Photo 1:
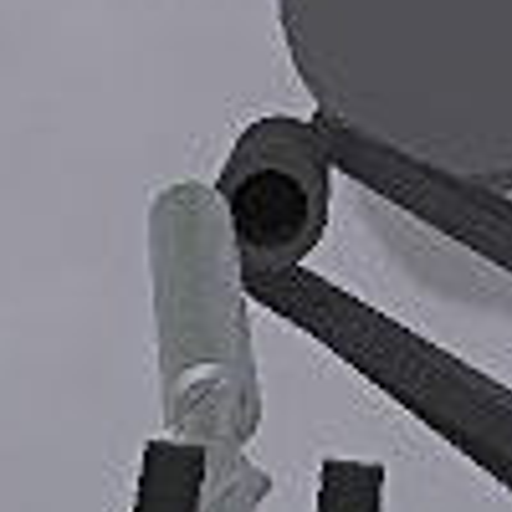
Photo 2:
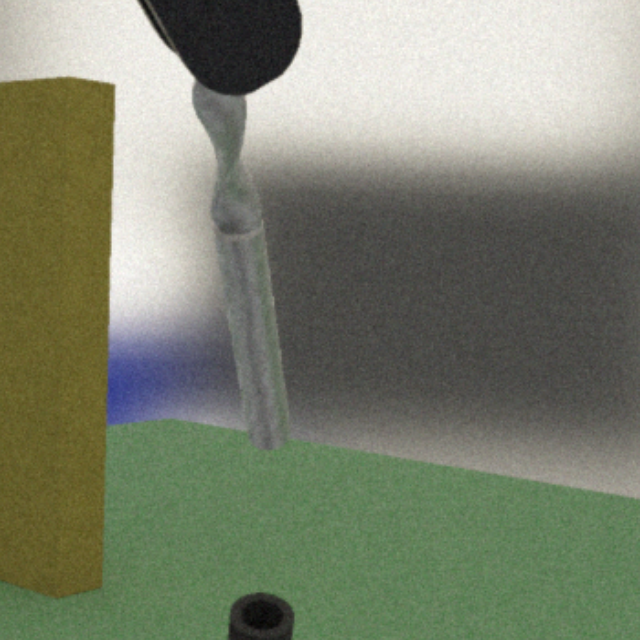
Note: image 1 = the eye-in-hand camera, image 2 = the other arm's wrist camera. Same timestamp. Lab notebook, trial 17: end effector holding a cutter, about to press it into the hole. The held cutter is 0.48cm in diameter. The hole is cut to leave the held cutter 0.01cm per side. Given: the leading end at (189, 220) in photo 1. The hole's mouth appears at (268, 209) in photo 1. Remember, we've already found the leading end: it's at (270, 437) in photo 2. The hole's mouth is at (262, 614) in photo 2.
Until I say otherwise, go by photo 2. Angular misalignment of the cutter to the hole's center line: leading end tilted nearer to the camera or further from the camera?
Further

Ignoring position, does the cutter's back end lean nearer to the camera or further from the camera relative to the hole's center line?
Nearer

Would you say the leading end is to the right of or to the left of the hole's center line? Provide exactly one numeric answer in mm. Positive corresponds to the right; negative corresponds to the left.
-1.0

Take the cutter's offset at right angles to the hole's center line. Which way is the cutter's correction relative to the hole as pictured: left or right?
Right

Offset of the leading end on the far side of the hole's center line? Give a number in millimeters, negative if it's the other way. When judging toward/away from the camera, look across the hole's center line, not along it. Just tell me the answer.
4.1

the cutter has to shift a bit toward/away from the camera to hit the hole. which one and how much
toward, 4.1 mm

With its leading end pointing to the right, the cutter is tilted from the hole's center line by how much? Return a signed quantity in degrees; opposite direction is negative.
9.6

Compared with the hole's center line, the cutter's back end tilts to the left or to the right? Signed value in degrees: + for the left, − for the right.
9.6
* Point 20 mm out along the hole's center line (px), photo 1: (261, 237)
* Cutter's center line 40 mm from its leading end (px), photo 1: (223, 505)
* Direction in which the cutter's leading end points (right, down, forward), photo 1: [-0.13, -0.15, 0.98]
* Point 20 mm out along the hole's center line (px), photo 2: (275, 476)
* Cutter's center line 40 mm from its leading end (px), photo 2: (222, 123)
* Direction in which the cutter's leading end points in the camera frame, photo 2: [0.10, 0.74, 0.66]
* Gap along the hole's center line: 22.2 mm
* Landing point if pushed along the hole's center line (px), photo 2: (256, 590)
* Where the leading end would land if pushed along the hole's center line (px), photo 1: (205, 190)

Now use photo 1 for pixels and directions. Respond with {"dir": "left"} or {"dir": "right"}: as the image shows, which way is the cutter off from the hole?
{"dir": "left"}
